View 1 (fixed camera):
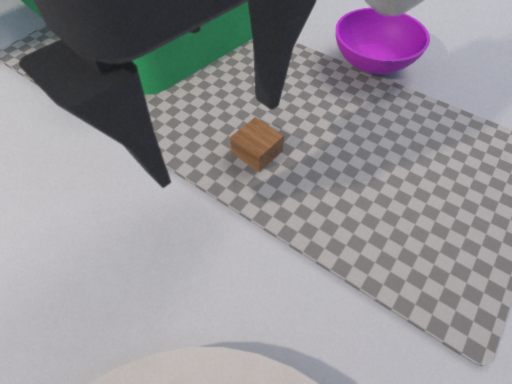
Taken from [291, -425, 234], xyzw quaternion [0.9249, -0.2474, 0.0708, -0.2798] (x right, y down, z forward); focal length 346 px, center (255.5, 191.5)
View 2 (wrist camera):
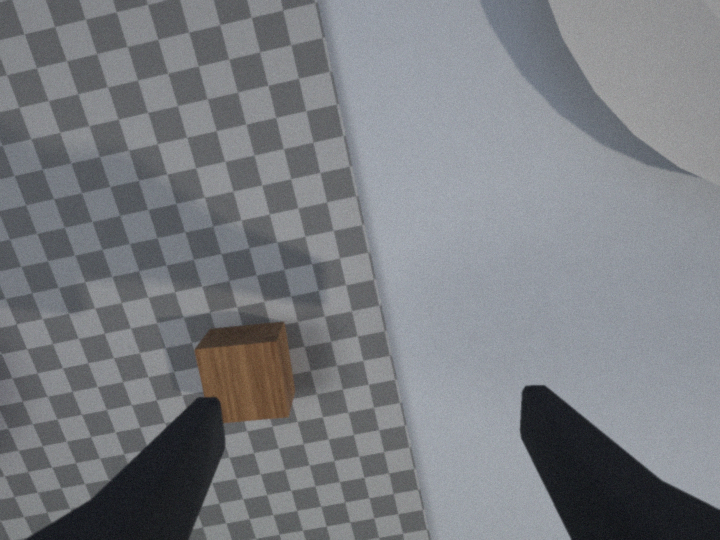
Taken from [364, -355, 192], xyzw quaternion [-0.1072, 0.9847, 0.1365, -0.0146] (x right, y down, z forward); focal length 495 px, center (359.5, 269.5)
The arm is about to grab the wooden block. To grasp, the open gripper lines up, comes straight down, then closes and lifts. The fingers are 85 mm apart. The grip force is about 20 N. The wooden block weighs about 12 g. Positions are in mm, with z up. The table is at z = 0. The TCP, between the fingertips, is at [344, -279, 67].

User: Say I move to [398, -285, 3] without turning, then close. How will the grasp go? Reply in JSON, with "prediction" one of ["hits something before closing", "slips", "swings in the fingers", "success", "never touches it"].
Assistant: {"prediction": "never touches it"}
